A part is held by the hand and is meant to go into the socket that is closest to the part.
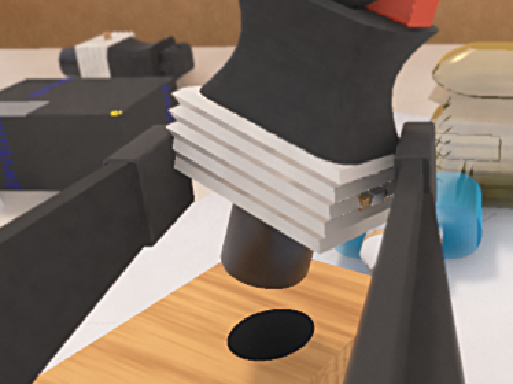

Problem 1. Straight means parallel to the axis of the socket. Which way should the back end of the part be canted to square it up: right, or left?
It should be canted left.

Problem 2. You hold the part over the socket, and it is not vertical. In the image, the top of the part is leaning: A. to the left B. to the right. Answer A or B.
B

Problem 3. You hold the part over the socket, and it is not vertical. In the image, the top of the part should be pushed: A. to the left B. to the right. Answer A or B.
A

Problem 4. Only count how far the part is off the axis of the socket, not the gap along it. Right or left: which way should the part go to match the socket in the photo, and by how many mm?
Left, 0.6 mm

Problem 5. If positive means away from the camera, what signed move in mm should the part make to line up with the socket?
-2.1 mm

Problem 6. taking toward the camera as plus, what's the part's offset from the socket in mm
-2.1 mm

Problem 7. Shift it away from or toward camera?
Toward
